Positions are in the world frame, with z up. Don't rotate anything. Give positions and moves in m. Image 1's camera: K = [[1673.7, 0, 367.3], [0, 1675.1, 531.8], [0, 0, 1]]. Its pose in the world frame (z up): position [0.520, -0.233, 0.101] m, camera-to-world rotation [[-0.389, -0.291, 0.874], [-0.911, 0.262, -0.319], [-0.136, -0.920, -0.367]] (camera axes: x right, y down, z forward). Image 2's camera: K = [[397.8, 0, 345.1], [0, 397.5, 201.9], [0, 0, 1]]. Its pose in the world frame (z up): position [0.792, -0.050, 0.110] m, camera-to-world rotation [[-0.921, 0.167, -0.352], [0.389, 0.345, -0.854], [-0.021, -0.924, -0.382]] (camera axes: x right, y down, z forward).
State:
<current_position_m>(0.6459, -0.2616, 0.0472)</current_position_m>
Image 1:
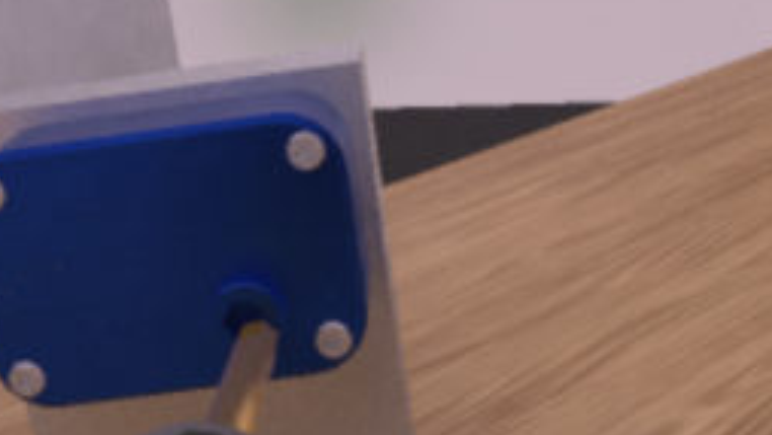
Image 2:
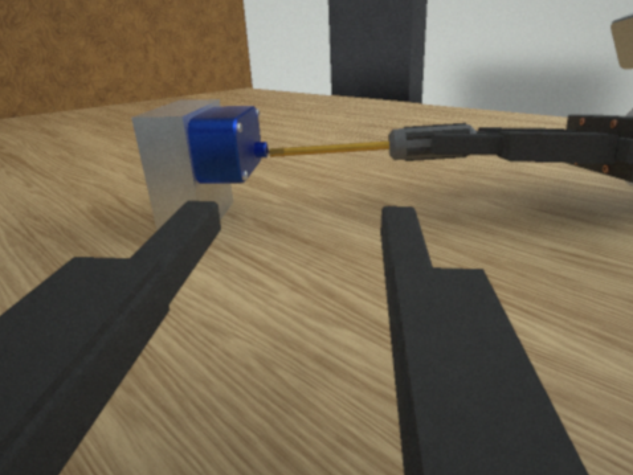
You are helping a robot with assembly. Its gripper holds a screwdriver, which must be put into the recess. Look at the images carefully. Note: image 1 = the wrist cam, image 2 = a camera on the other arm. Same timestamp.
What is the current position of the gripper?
(0.6459, -0.2616, 0.0472)
